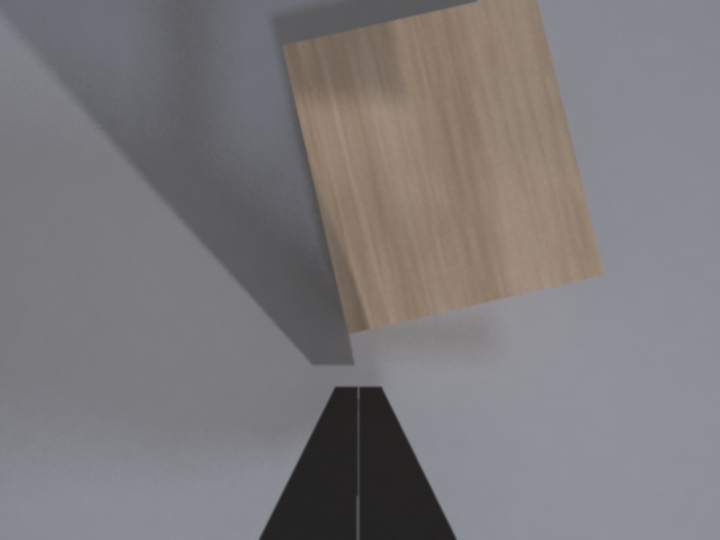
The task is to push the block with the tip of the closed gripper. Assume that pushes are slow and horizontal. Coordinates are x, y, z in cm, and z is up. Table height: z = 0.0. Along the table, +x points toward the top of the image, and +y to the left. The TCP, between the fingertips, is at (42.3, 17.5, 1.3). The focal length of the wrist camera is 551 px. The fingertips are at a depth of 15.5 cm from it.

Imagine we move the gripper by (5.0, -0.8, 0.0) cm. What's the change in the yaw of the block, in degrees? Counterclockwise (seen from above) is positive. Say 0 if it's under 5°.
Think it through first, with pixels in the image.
The push goes from (358, 406) to (385, 227).
In the image, it goes mostly up.
The center of mass is at (432, 175). Projected to the push's height, it's at (429, 179).
The push's line passes left of the center of mass.
Pushing up, left of the center of mass, turns it clockwise.
Answer: -16

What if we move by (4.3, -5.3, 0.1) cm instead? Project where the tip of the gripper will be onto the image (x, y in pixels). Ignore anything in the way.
(545, 252)

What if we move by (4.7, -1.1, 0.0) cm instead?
(397, 240)

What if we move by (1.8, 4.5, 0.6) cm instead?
(191, 345)
